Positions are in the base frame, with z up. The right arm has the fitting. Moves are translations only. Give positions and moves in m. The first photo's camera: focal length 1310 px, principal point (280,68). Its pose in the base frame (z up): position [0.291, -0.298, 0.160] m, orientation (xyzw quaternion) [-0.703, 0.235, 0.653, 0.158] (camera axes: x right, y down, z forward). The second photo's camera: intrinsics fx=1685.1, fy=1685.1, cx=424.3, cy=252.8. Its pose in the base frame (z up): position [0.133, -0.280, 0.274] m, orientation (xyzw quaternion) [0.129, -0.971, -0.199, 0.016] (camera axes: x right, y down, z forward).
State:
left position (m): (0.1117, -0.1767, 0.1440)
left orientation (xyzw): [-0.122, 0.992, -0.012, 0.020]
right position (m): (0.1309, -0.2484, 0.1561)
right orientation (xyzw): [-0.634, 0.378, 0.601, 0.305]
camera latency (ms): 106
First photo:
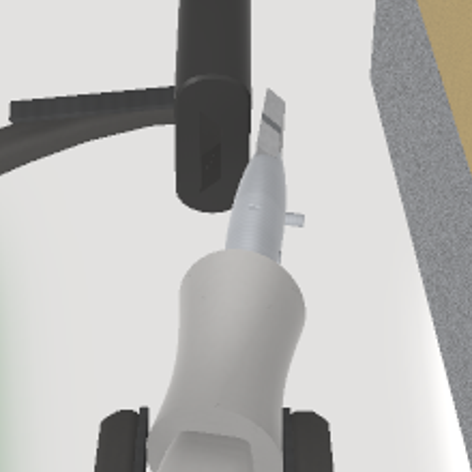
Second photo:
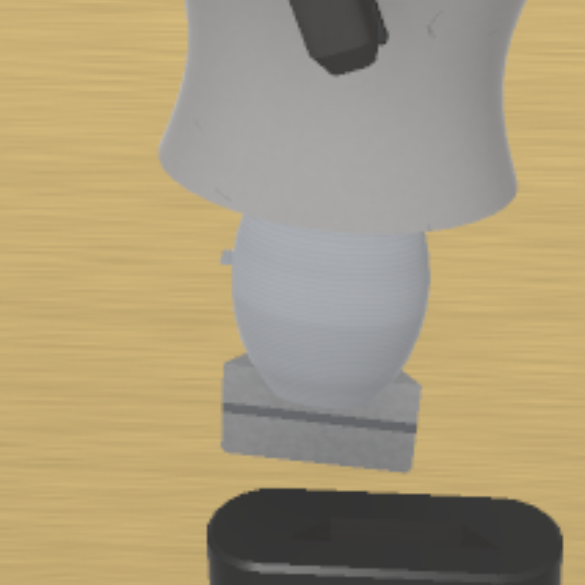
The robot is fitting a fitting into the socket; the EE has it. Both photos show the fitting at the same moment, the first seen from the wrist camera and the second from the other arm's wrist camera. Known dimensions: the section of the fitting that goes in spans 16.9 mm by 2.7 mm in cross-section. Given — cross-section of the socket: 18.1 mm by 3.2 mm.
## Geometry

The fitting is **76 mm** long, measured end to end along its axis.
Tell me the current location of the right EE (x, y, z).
(0.1309, -0.2484, 0.1561)
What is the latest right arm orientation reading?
[-0.634, 0.378, 0.601, 0.305]
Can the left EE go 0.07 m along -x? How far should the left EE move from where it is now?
(-0.0700, 0.0000, 0.0000)
